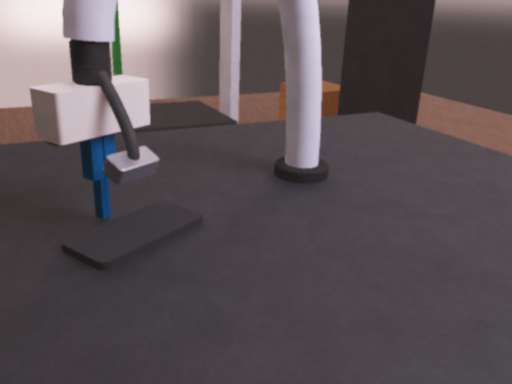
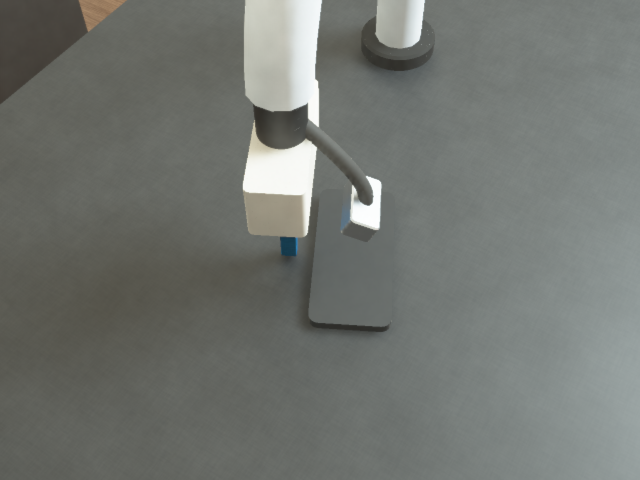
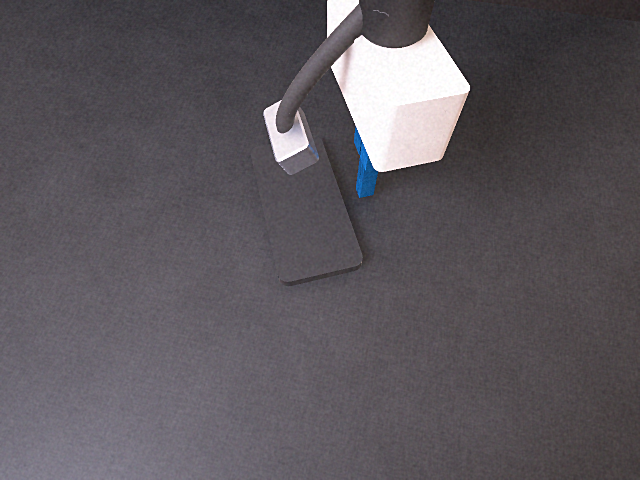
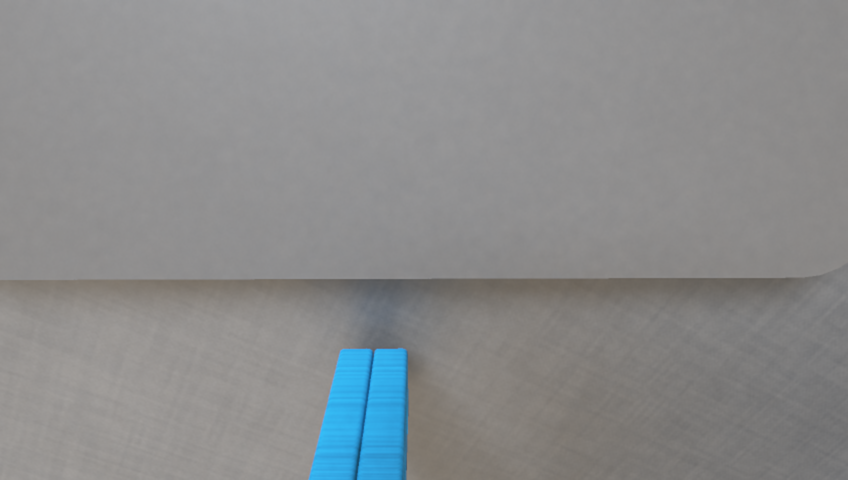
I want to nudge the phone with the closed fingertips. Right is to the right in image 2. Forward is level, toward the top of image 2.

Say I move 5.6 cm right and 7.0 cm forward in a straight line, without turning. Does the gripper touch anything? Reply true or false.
true
